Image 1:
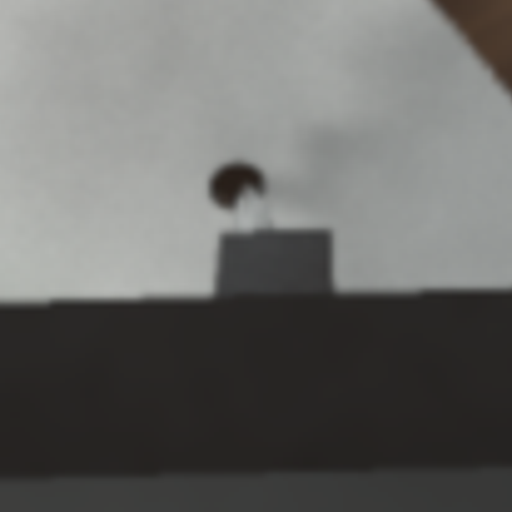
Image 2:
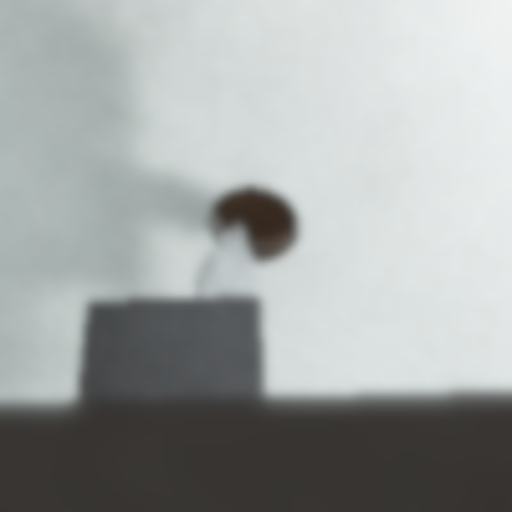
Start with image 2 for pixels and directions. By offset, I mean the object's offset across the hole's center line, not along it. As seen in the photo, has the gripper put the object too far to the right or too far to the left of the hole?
It has put it too far to the left.
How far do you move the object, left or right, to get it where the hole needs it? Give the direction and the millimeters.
1 mm right
